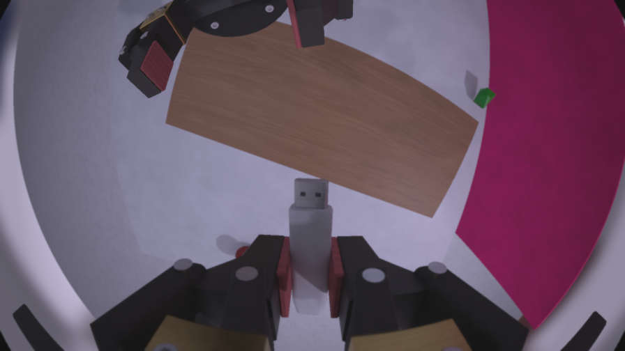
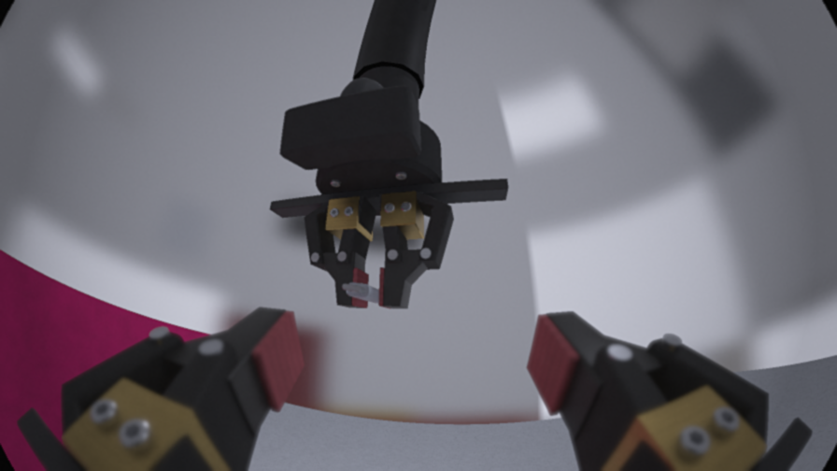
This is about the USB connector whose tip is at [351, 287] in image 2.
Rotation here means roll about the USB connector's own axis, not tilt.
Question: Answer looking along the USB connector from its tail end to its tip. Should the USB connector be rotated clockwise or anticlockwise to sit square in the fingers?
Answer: clockwise
